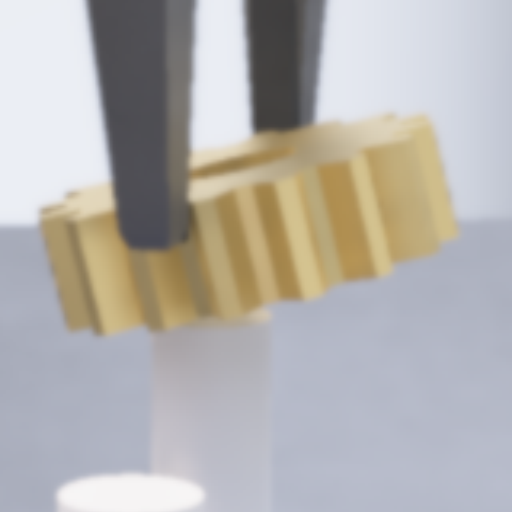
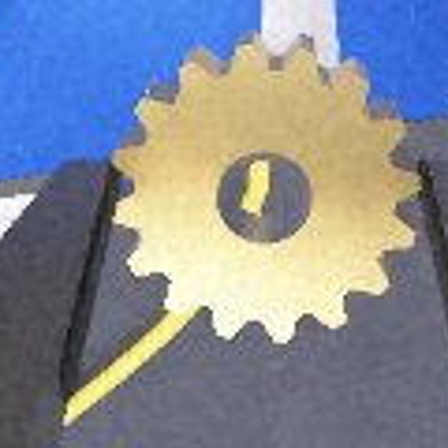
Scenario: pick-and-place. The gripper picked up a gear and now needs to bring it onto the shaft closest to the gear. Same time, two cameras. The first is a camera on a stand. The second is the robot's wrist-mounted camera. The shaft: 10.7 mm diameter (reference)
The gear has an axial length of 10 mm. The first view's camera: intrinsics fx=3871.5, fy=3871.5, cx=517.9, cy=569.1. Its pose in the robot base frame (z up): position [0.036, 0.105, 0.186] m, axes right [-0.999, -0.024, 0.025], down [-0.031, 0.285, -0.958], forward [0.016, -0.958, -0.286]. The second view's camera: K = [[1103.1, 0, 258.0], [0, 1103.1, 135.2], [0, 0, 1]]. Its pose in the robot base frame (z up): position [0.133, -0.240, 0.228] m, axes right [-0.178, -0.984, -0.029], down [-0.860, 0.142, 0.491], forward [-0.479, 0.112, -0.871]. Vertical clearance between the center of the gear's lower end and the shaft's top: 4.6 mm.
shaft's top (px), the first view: (211,314)
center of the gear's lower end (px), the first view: (262,277)
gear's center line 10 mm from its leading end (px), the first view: (235,166)
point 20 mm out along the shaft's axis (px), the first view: (212,91)
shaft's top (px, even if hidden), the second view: (299,114)
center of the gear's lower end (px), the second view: (267,172)
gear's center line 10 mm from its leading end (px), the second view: (264,198)
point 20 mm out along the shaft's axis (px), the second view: (299,202)
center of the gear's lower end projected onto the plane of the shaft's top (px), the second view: (267,153)
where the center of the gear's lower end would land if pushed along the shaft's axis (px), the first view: (262,328)
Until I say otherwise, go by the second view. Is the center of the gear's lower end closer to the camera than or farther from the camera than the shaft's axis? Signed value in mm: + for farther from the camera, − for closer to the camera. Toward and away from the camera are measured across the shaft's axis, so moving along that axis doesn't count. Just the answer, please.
5.7
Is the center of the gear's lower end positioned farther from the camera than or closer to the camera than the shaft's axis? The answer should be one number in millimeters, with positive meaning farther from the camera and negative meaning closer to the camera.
5.7
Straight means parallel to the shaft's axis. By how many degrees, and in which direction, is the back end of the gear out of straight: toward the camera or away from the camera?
14.4°, toward the camera
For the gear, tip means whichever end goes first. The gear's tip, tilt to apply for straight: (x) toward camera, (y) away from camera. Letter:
x
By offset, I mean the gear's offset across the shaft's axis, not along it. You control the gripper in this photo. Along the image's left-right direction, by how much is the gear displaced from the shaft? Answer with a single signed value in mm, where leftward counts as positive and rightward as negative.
+3.8 mm
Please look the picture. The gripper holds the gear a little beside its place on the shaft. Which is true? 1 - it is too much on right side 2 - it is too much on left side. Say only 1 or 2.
2
